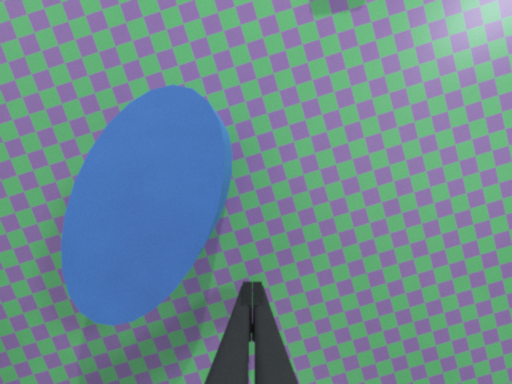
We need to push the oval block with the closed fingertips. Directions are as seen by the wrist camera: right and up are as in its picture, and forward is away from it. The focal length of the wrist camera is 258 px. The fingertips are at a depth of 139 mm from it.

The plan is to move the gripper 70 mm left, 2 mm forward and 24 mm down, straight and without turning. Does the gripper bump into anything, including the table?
No
